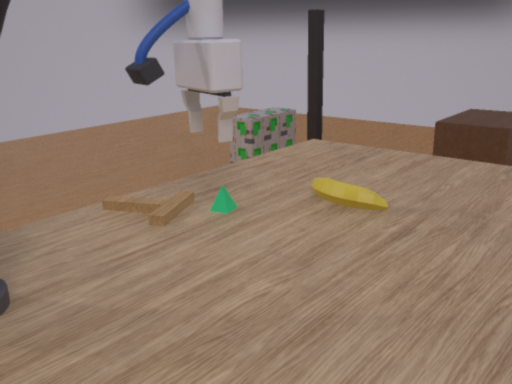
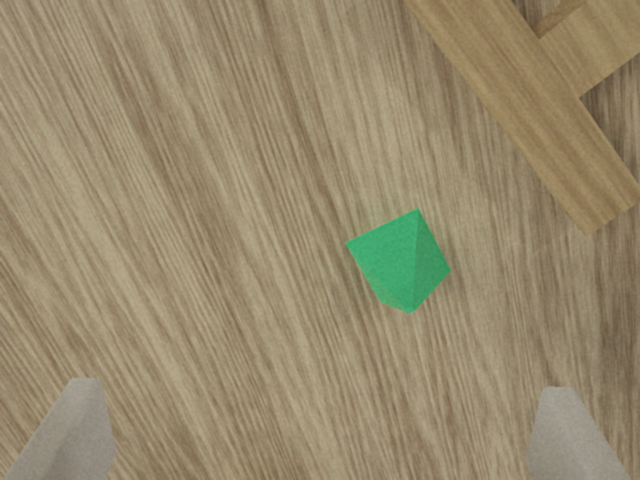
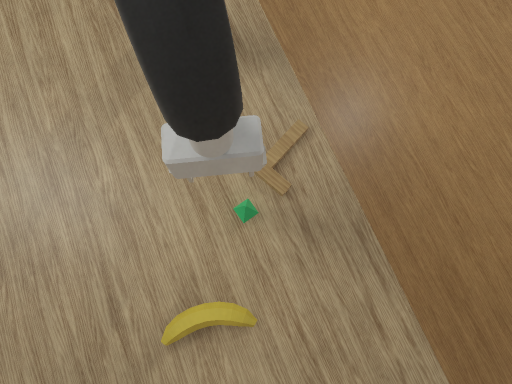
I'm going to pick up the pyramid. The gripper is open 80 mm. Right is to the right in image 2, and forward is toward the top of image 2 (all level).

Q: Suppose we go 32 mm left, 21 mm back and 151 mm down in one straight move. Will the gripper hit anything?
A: Yes
